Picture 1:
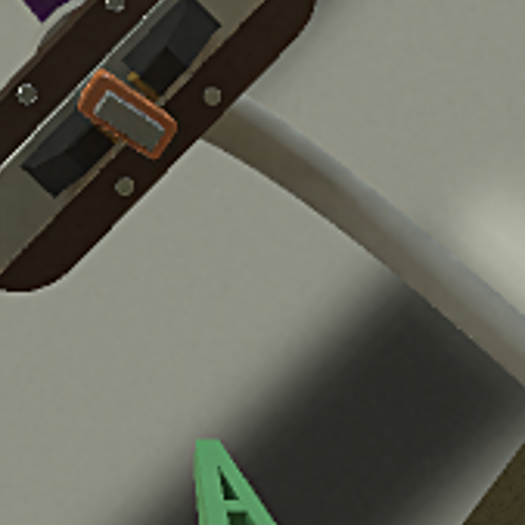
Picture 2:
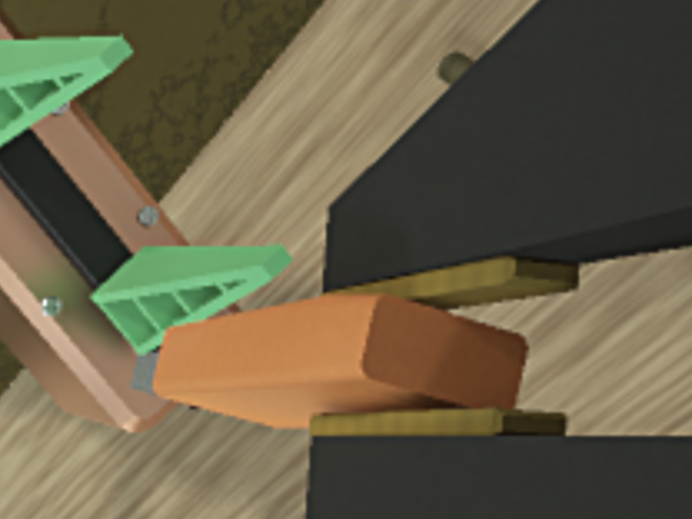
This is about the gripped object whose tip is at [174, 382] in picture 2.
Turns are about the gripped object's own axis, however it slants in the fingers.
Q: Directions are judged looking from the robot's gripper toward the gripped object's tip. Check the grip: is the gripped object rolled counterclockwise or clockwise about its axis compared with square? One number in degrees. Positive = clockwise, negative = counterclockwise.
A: 10
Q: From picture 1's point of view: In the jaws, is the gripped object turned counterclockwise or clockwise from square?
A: Counterclockwise
